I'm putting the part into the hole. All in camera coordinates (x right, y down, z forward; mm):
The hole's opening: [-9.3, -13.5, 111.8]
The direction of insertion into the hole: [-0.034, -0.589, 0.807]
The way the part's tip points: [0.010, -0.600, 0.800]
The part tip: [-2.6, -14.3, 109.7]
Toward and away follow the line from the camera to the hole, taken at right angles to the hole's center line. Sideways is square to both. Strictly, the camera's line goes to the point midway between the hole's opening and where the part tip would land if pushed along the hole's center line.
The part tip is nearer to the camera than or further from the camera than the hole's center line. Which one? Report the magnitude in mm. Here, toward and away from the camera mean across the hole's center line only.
2.2 mm nearer
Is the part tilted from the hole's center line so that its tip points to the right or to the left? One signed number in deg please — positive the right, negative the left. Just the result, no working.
2.5
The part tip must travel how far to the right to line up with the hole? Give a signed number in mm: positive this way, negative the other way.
-6.5
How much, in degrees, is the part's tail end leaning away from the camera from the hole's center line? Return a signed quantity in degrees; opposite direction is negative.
0.9
